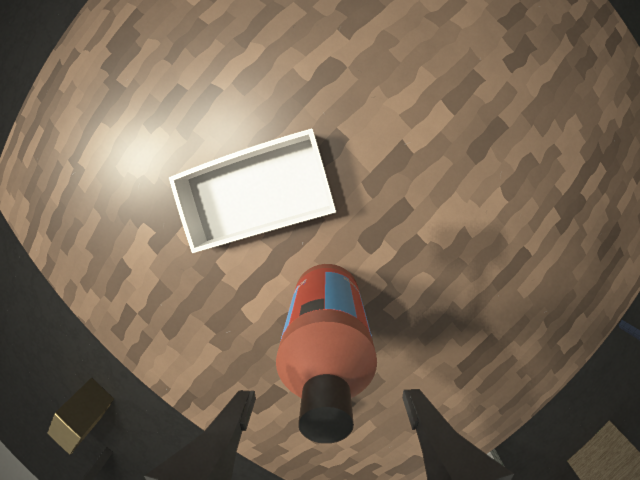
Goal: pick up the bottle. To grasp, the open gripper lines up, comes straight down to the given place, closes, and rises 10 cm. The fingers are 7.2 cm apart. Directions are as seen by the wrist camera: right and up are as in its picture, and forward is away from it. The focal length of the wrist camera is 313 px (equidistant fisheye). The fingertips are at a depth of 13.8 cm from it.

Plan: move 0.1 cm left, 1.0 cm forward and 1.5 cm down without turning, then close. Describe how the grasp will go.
It's held firmly, and lifts cleanly.

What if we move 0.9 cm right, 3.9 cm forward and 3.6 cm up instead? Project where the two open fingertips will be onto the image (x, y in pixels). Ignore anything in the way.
[281, 308] and [404, 306]

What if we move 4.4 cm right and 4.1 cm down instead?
[342, 458] and [468, 444]
